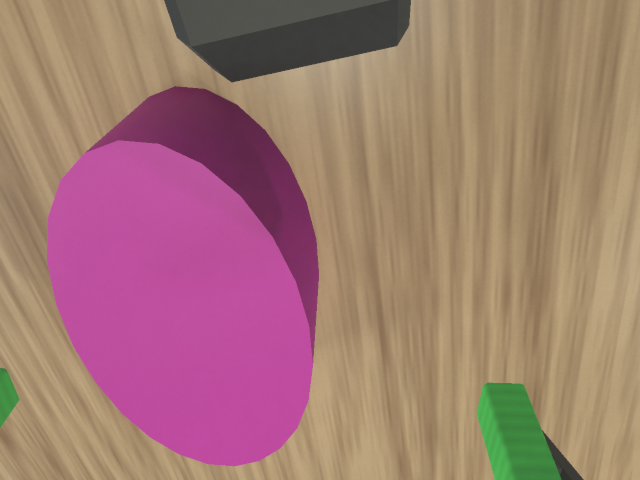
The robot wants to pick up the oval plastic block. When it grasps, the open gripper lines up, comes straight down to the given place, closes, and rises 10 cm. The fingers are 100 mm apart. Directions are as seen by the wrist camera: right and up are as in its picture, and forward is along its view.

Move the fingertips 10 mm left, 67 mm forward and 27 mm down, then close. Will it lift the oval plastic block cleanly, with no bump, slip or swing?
No
